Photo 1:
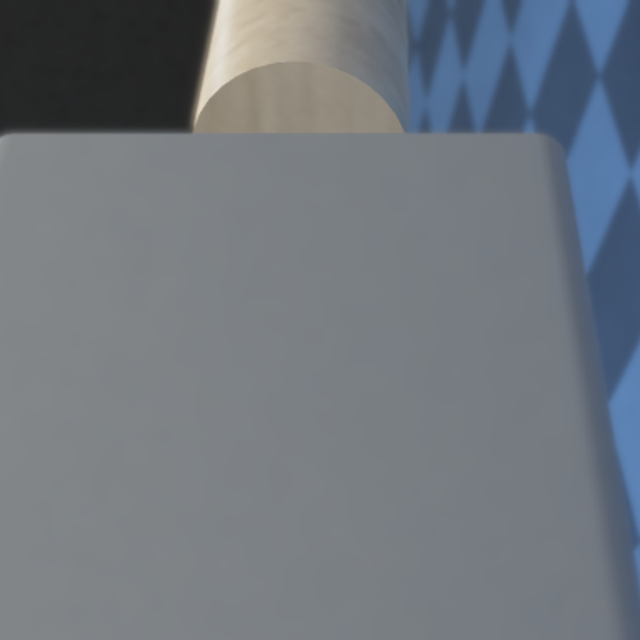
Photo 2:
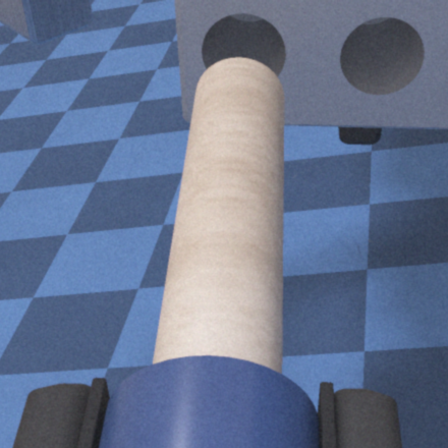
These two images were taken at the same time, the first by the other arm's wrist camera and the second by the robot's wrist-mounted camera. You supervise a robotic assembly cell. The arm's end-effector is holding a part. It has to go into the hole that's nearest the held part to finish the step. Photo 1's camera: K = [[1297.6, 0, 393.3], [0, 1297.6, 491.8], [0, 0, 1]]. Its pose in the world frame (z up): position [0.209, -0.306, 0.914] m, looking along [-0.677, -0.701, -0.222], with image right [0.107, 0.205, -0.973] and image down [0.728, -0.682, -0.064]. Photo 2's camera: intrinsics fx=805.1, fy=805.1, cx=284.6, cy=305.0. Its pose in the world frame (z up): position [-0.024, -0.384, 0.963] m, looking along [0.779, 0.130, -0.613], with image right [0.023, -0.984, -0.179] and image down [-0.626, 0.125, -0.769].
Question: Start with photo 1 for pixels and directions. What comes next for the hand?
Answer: It's lined up and straight, so guide it straight in.
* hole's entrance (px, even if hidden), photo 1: [287, 304]
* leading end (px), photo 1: [300, 164]
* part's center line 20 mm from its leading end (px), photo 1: [311, 41]
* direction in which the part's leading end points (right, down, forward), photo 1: [0.00, 0.72, -0.70]
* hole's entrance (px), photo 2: [243, 54]
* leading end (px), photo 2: [240, 98]
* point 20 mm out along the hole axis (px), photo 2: [239, 105]
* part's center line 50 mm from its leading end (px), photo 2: [225, 275]
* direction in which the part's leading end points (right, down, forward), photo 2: [0.00, -0.71, 0.71]
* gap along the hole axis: 17.6 mm
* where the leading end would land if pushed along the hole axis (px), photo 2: [243, 54]
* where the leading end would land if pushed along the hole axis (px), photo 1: [287, 304]
